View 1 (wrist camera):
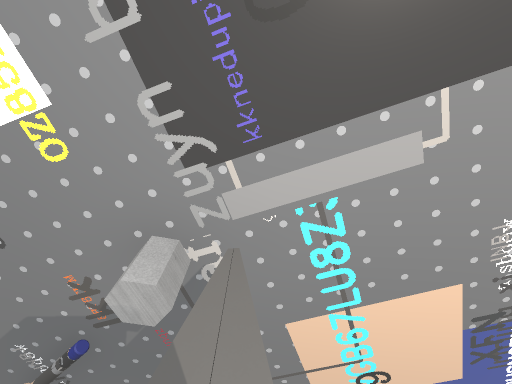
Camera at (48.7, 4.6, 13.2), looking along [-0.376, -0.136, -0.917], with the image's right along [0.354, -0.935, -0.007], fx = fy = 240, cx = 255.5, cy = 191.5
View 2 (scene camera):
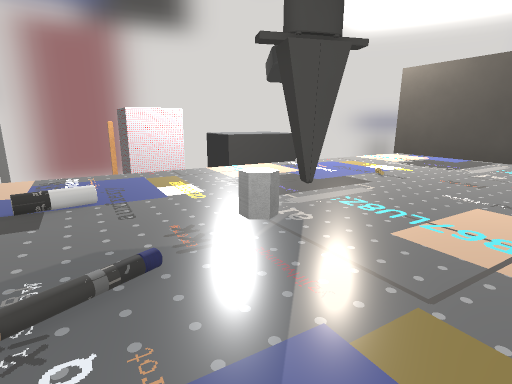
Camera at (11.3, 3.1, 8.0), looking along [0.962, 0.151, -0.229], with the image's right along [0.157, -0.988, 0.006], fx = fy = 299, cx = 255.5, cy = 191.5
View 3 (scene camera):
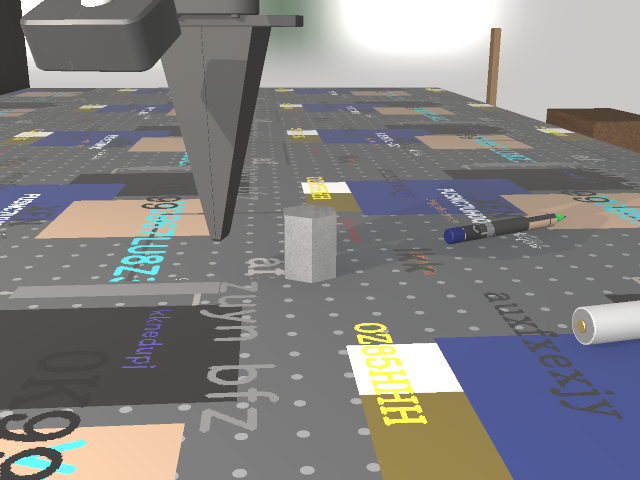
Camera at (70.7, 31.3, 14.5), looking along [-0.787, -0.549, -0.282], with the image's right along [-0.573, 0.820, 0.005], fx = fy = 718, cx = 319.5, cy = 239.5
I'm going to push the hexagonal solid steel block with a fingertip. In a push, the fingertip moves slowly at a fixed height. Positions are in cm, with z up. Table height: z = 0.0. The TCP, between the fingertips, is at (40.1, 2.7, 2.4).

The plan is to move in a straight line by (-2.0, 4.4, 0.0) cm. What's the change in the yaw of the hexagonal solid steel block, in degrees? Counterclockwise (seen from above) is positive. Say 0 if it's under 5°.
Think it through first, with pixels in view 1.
The push goes from (234, 258) to (149, 262).
In view 1, it goes mostly left.
The center of mass is at (153, 277). Projected to the push's height, it's at (150, 282).
The push's line passes above the center of mass.
Pushing left, above the center of mass, turns it counterclockwise.
Answer: 27

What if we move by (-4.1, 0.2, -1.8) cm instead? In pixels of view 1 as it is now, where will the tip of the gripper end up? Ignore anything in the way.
(215, 285)

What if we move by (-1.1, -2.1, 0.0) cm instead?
(262, 283)

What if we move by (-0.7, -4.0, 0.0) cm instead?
(294, 286)

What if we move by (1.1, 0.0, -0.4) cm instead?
(241, 238)

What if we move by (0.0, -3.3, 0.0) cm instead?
(288, 274)
